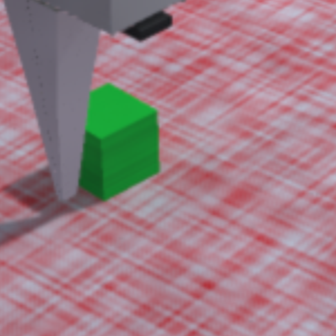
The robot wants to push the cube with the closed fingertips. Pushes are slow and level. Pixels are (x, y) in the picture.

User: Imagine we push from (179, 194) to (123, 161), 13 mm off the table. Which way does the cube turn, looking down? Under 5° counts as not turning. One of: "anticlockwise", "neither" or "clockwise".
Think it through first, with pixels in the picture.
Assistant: In the picture, it goes mostly left.
The center of mass is at (106, 141). Projected to the push's height, it's at (107, 151).
The push's line passes through the center of mass.
Pushing left, through the center of mass, slides it with almost no turn.
Answer: neither
